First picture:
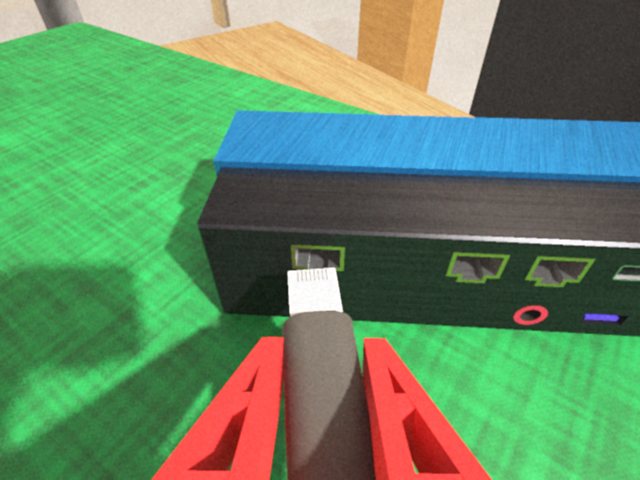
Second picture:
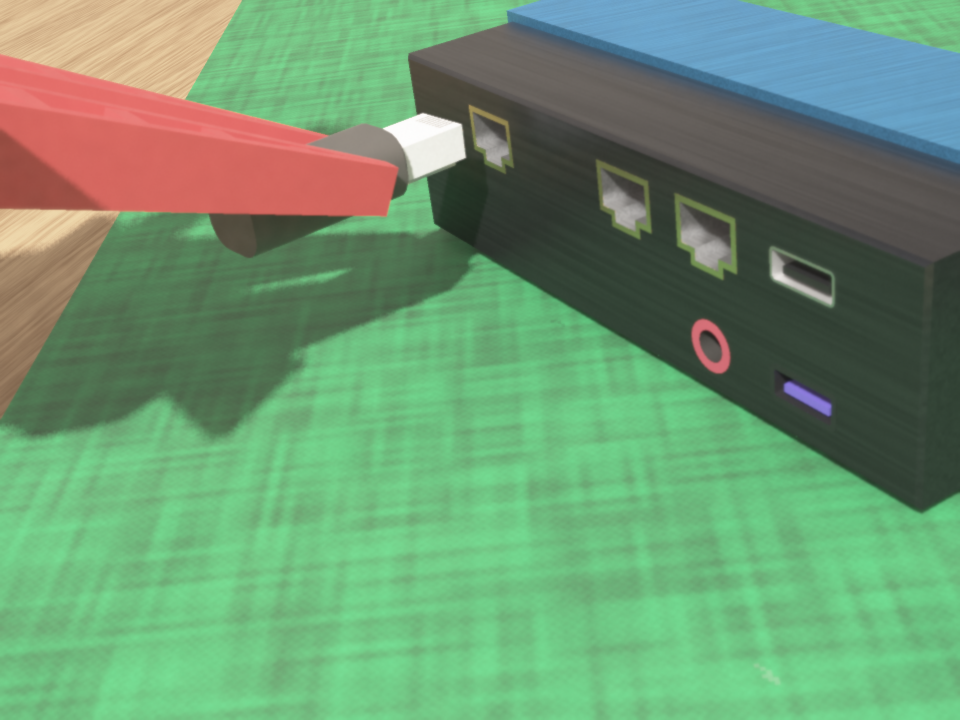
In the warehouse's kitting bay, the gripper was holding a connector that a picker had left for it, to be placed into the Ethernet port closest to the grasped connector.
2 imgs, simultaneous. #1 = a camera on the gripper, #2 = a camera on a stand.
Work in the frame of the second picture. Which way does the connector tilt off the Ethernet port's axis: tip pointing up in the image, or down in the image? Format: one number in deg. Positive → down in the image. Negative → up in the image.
-2
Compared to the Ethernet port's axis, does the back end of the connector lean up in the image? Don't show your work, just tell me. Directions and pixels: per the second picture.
no
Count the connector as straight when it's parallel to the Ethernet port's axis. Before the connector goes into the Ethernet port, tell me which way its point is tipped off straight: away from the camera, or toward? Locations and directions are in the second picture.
Away
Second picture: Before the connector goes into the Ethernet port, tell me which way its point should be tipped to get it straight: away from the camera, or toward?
Toward
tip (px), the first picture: (311, 277)
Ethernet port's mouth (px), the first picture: (317, 258)
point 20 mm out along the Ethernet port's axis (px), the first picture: (311, 319)
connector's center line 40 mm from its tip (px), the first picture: (329, 444)
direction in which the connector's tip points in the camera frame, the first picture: [-0.10, -0.68, 0.73]
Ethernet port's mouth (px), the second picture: (491, 135)
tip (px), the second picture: (444, 135)
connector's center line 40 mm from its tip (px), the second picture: (271, 203)
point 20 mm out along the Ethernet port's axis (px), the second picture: (402, 166)
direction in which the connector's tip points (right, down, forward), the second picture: [0.75, -0.39, 0.53]
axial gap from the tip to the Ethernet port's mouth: 10 mm
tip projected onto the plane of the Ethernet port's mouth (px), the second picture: (486, 120)
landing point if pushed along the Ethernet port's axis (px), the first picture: (314, 250)
